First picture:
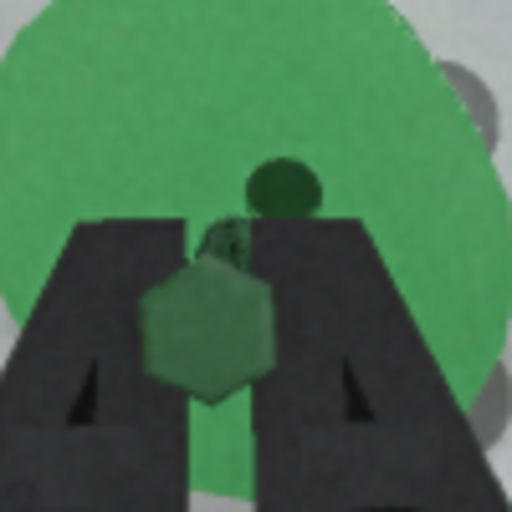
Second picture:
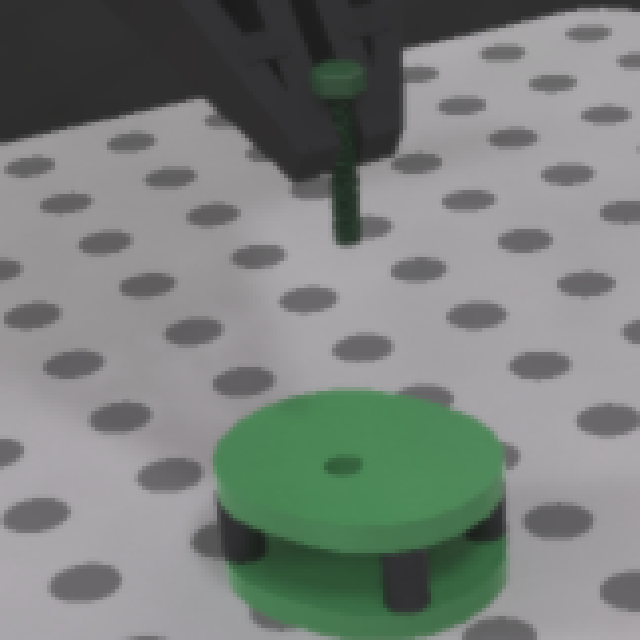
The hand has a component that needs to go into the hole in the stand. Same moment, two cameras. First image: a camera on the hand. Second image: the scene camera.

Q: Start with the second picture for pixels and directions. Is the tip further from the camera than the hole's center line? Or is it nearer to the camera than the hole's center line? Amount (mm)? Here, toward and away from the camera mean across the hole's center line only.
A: 1.3 mm nearer
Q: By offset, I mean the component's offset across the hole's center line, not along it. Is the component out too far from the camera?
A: No
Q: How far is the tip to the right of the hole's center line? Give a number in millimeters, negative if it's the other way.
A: 2.4
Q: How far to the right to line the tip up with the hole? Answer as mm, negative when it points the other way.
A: -2.4
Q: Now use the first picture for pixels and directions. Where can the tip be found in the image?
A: (234, 247)
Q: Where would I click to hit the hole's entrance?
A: (283, 196)
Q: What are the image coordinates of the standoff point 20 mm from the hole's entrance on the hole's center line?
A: (278, 264)
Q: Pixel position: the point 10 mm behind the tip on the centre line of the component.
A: (220, 293)
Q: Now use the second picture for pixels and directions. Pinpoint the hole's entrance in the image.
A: (344, 465)
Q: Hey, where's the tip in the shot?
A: (347, 241)
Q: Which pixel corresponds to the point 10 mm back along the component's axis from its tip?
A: (342, 147)
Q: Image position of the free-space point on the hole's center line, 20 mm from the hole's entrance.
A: (329, 297)
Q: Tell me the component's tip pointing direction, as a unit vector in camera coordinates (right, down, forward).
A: [0.04, 0.84, 0.54]
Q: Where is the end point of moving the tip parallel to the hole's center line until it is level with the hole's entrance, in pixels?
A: (366, 470)
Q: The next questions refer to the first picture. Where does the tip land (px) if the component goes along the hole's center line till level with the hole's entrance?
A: (250, 160)
